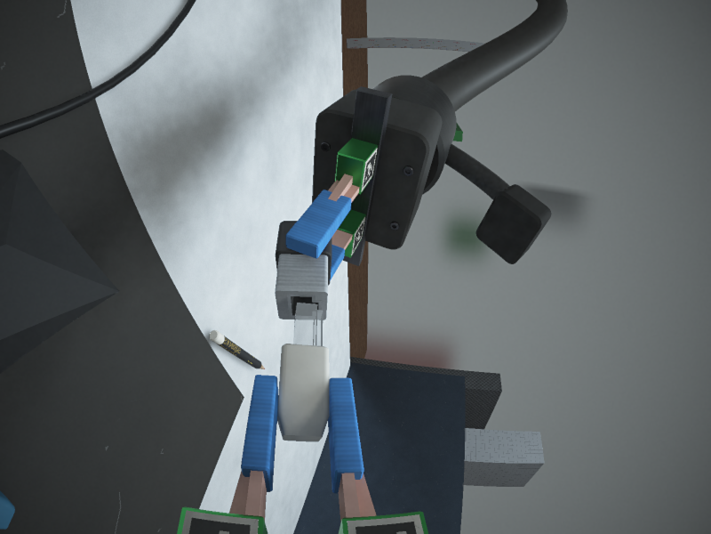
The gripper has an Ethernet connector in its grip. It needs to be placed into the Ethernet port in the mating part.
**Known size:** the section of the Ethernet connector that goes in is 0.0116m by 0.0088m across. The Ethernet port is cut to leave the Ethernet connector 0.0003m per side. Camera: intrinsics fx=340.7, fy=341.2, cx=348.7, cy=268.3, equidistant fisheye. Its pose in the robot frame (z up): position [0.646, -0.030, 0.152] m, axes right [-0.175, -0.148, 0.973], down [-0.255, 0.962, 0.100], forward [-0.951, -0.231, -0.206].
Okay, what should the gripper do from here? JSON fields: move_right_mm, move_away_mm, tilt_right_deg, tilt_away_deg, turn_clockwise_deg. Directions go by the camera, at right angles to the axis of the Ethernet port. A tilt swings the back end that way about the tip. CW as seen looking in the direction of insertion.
{"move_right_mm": -1.4, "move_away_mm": 3.9, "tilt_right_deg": 0, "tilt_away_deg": -2, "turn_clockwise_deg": -6}
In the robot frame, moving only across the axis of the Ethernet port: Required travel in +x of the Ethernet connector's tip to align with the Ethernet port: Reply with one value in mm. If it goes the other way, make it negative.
-2.9
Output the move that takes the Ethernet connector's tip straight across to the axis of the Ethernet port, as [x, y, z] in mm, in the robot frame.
[-2.9, 1.9, -2.1]
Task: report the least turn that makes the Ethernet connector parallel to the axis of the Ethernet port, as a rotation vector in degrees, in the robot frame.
[1, 0, -2]
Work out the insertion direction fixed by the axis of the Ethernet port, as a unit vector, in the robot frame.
[-0.40, -0.88, -0.25]
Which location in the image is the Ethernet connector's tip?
(305, 312)
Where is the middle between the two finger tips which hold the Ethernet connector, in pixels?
(303, 390)
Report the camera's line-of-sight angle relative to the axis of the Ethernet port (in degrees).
57.1
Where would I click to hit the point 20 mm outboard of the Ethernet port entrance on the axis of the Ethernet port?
(299, 359)
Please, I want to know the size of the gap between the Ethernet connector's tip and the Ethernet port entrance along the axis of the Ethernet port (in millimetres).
4.6
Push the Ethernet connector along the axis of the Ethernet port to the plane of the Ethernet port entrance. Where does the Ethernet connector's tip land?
(306, 300)
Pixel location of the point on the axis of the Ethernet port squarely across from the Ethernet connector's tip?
(301, 317)
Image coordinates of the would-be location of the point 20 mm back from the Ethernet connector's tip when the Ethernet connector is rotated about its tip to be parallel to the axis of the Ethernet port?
(303, 368)
